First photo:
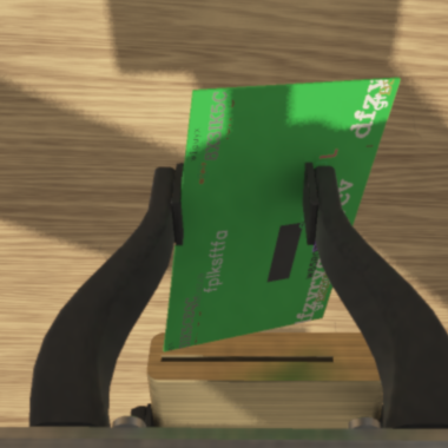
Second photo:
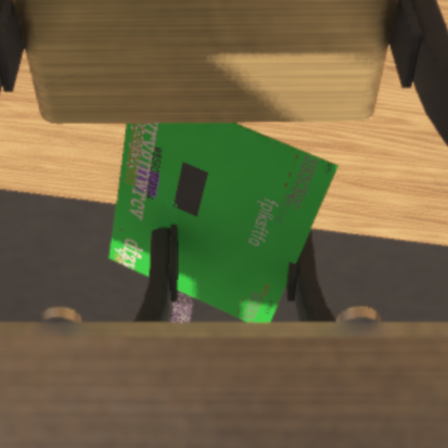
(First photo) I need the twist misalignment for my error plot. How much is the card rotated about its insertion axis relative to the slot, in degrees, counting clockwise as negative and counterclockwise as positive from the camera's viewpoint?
23°
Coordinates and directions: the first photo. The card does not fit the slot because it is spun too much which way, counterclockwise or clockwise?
counterclockwise
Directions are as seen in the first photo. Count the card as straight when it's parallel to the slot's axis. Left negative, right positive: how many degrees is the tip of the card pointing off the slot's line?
-9°
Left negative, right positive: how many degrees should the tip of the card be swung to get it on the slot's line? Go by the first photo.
9°
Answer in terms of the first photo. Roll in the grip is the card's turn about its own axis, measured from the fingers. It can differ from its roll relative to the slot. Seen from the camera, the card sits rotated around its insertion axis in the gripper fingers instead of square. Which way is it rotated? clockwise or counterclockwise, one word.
counterclockwise
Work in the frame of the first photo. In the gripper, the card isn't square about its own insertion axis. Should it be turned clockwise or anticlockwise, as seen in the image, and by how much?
clockwise, 23°
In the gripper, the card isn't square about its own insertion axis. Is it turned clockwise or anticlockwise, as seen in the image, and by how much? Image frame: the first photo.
anticlockwise, 23°
